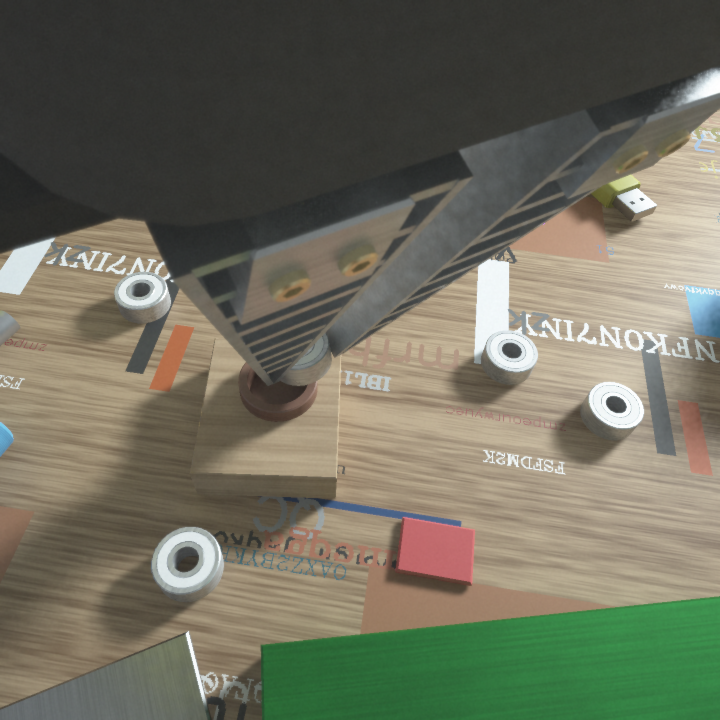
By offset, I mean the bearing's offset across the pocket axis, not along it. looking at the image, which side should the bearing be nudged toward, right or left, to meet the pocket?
left
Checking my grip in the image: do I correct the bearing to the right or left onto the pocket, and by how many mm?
Left, 6.9 mm
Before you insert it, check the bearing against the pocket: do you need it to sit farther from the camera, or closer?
Closer
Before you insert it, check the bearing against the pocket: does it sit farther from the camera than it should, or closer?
Farther
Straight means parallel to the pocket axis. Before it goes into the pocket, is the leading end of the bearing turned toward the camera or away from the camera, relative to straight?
toward
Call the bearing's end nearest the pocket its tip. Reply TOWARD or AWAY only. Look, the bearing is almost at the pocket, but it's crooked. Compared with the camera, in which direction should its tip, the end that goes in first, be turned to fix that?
AWAY
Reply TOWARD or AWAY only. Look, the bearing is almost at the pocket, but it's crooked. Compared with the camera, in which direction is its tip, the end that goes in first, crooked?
TOWARD
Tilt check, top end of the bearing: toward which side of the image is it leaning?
Left
